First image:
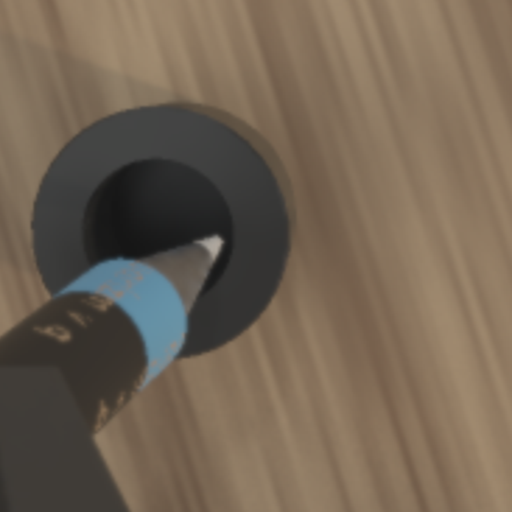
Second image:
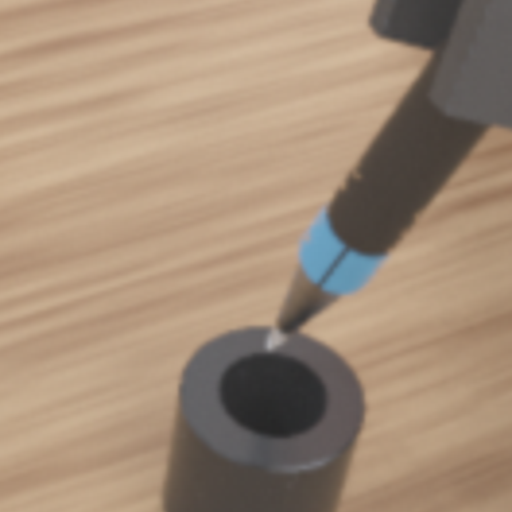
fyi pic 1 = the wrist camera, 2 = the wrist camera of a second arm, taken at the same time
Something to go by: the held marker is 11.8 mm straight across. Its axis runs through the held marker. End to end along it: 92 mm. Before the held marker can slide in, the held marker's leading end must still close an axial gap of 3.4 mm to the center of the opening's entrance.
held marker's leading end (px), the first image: [216, 241]
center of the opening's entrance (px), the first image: [156, 233]
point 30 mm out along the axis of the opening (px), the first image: [122, 262]
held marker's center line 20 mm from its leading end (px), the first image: [155, 293]
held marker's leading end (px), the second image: [269, 346]
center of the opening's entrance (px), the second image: [273, 394]
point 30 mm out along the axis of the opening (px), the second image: [302, 263]
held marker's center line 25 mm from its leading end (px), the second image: [329, 268]
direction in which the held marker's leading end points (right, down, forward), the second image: [-0.24, 0.51, 0.82]
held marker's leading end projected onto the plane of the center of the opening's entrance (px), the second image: [266, 360]
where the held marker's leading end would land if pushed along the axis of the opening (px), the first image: [218, 238]
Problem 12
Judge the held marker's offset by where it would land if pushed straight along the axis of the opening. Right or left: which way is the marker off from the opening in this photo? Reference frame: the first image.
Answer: It's off to the right.
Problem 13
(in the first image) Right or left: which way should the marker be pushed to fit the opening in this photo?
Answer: It should be pushed to the left.
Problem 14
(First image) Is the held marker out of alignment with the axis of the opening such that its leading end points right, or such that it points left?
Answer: right
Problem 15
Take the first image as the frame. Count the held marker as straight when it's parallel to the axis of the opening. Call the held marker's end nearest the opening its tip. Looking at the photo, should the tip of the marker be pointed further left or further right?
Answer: It should be pointed further left.
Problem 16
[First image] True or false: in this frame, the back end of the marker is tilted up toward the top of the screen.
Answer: False
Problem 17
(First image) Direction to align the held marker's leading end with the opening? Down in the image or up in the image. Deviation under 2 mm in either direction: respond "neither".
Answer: neither
